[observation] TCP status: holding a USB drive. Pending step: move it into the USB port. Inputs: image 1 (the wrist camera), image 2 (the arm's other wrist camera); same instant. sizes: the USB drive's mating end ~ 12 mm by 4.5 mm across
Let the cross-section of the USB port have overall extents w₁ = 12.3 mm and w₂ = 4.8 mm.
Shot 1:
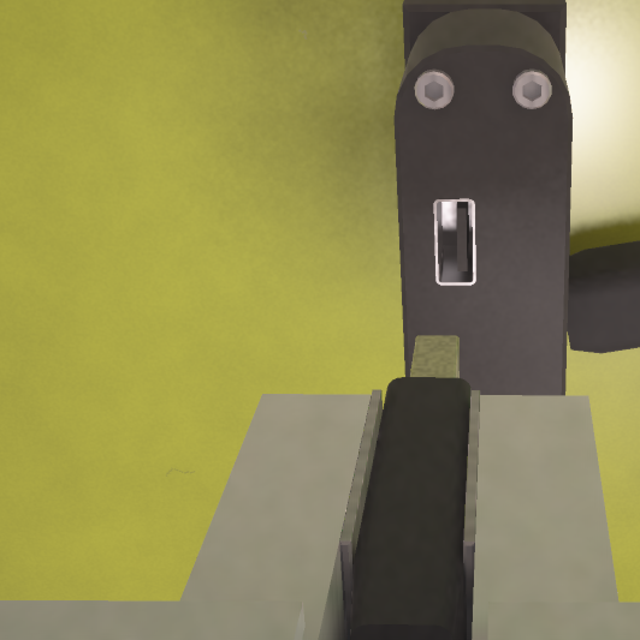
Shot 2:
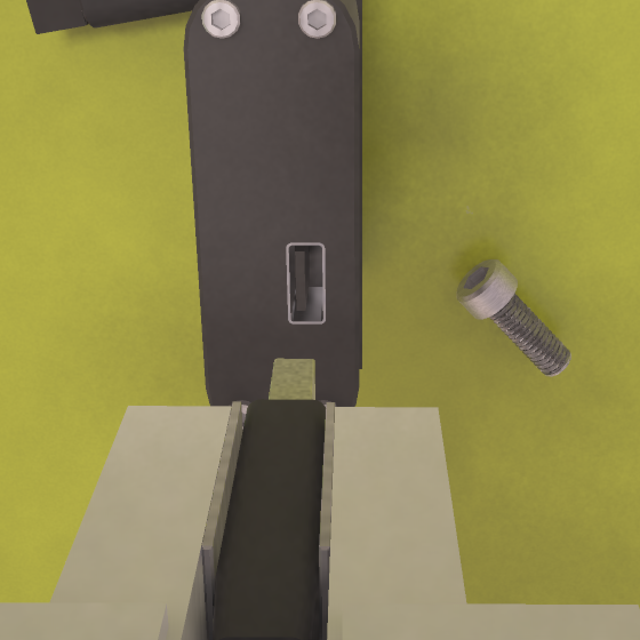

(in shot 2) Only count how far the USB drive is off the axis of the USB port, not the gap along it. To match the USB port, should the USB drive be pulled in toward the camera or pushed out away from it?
Pushed out
